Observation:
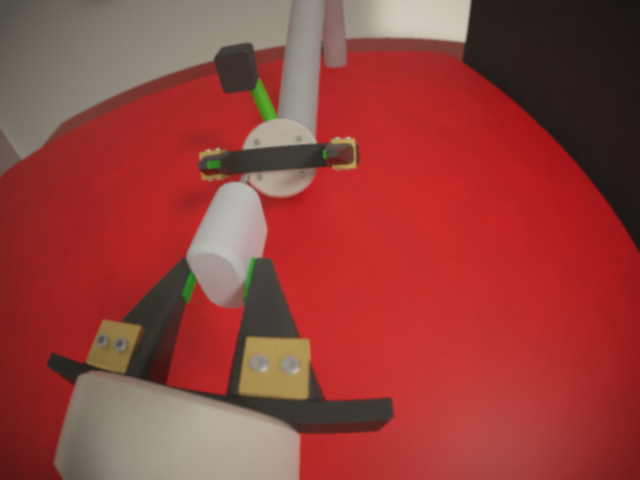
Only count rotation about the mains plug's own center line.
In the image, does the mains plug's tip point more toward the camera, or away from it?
Away
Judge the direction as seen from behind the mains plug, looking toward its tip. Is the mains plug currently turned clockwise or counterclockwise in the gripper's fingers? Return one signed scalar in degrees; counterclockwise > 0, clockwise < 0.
4.6
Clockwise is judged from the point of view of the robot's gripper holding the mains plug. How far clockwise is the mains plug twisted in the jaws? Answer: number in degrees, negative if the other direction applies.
-4.6
